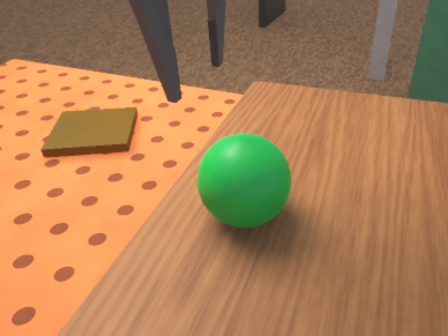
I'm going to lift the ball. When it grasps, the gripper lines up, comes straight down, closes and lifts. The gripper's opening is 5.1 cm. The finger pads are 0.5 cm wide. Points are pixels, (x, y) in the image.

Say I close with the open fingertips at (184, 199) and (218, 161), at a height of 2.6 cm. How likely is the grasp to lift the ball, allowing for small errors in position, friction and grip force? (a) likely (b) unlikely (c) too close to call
b
